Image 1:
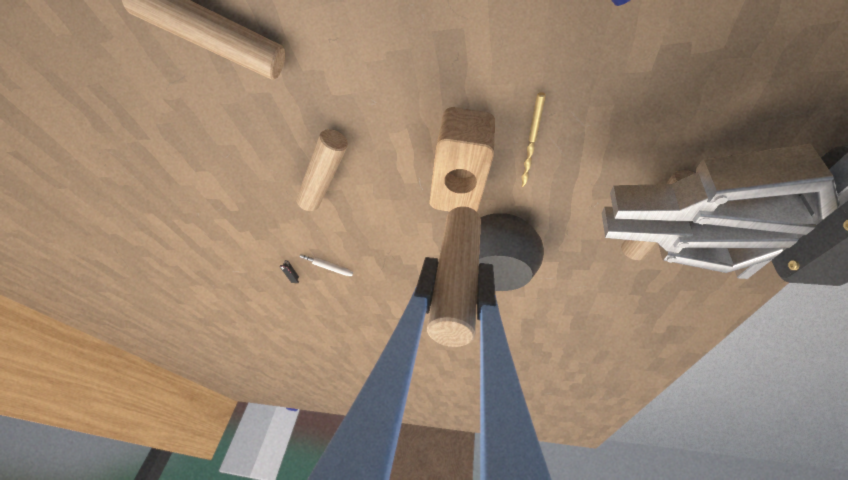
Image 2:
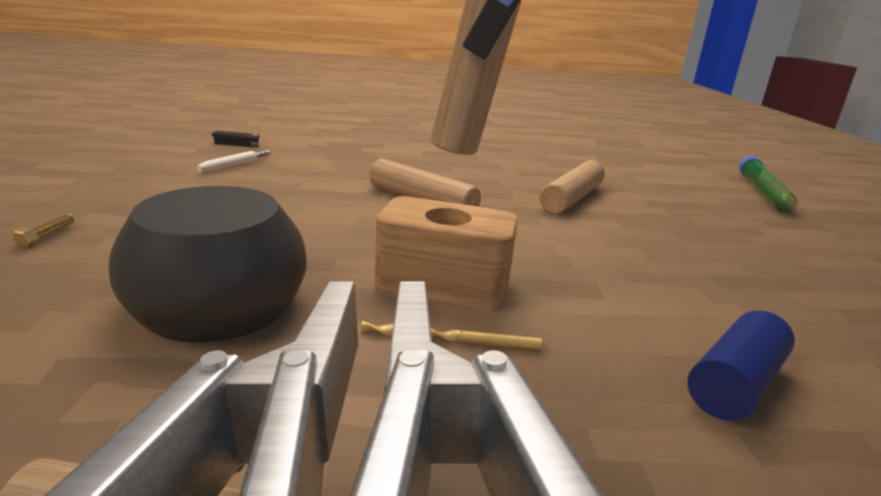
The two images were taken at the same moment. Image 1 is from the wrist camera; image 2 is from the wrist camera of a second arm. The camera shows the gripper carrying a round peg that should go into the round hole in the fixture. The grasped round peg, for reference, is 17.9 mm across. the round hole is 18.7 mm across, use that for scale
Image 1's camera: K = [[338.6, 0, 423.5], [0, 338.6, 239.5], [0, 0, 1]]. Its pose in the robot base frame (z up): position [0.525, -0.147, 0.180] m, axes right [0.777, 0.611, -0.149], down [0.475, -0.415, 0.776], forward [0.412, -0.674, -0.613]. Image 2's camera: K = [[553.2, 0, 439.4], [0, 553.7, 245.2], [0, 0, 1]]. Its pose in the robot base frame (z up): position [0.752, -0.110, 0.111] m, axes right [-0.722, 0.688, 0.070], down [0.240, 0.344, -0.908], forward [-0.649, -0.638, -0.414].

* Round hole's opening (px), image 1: (460, 181)
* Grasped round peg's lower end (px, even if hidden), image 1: (463, 219)
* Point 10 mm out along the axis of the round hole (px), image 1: (458, 193)
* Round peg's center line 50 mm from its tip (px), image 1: (455, 292)
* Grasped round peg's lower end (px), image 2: (453, 147)
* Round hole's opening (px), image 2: (448, 216)
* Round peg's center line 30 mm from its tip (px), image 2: (475, 64)
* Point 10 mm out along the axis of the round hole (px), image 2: (450, 192)
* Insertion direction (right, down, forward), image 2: [-0.07, 0.91, 0.41]
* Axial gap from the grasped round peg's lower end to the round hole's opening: 28.9 mm
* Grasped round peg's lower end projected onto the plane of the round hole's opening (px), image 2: (447, 220)
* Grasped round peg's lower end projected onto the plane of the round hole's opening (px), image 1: (467, 182)

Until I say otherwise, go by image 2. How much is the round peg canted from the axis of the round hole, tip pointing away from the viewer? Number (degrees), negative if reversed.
1

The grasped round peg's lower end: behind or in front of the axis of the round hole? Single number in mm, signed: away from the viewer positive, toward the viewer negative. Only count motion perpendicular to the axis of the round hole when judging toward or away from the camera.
-4.0

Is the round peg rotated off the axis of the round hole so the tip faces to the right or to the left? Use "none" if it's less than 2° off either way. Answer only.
Left
